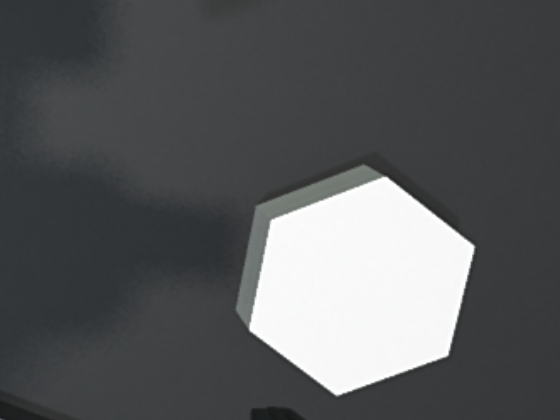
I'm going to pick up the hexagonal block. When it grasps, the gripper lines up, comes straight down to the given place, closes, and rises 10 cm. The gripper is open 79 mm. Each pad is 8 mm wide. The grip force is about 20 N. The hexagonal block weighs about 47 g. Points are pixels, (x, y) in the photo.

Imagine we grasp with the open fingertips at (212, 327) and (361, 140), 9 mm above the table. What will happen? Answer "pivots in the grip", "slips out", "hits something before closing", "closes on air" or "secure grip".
slips out
